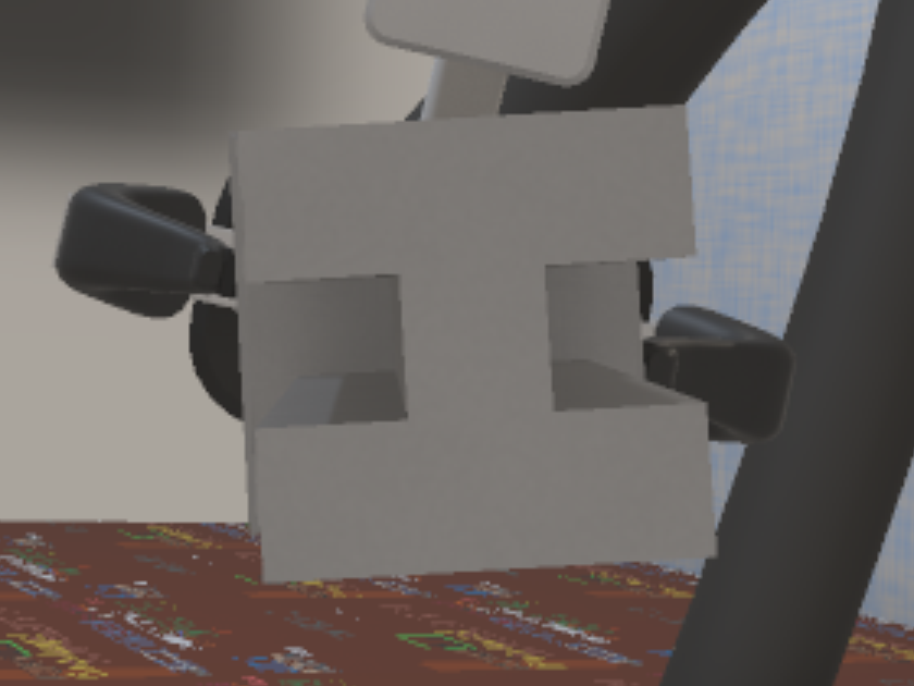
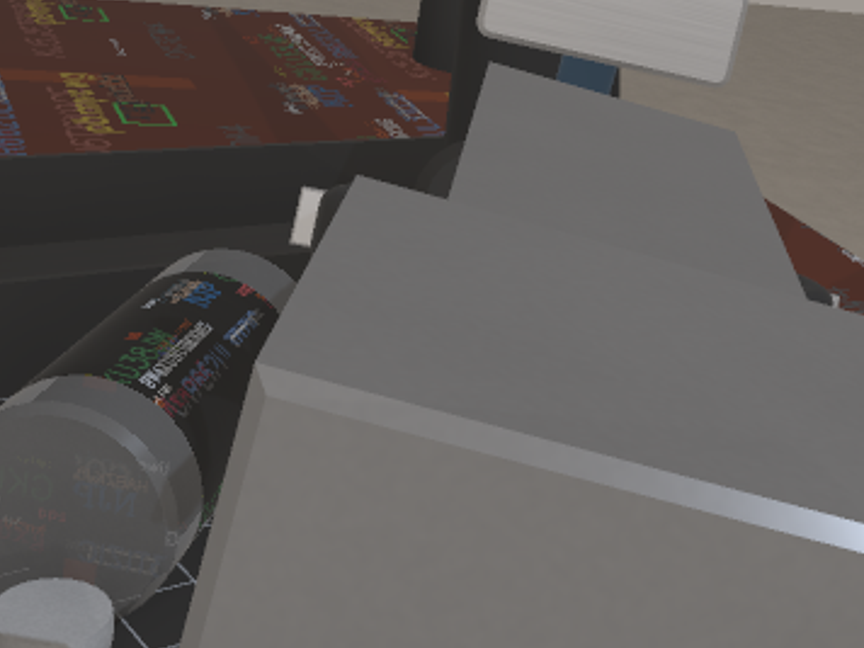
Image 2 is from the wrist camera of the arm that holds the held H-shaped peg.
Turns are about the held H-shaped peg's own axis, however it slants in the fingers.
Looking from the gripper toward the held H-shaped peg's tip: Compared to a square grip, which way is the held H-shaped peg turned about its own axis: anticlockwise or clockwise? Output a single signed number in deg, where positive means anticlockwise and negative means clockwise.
-16
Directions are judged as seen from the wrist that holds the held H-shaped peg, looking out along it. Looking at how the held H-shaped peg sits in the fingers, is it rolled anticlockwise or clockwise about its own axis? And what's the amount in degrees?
Clockwise, 16°
